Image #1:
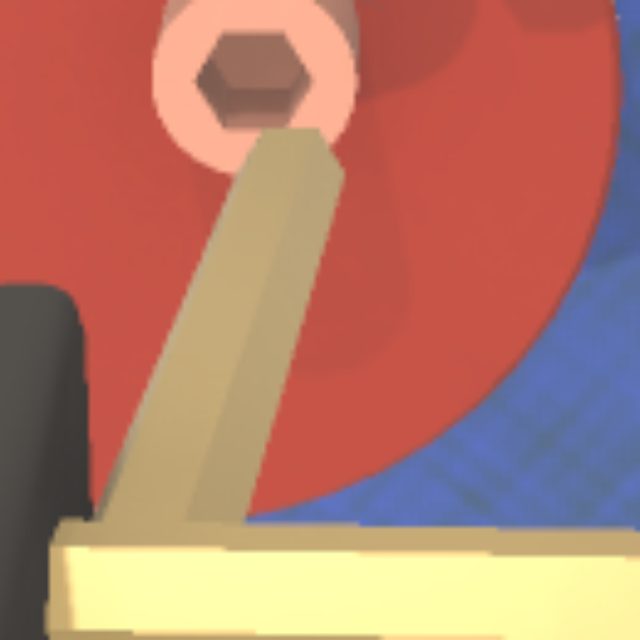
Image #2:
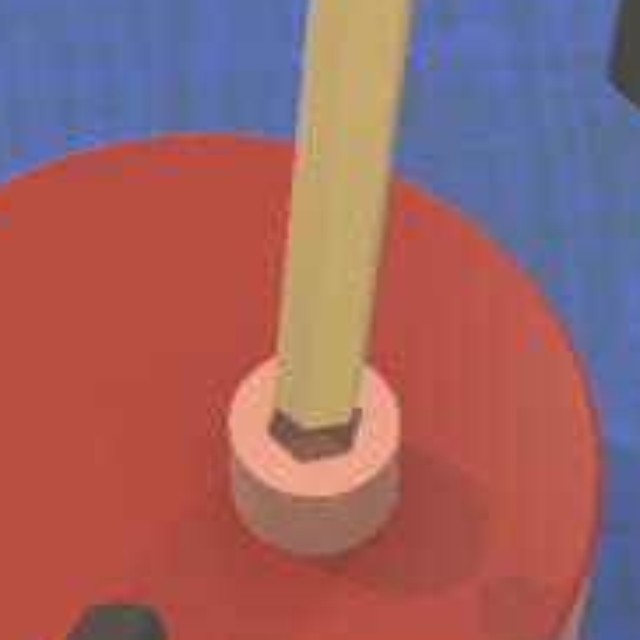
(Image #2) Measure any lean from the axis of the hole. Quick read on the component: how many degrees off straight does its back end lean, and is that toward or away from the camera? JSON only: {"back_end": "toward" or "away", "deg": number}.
{"back_end": "away", "deg": 7.1}

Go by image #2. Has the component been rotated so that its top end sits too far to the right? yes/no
yes

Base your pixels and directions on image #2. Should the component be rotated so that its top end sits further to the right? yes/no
no

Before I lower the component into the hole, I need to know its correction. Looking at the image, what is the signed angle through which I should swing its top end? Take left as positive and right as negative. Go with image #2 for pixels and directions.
3.8°

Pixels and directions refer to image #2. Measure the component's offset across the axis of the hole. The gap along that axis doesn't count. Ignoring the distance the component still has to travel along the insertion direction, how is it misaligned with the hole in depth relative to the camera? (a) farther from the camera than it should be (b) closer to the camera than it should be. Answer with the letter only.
b

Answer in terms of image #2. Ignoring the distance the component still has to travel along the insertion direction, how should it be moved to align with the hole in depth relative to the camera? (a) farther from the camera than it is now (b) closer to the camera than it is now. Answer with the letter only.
a
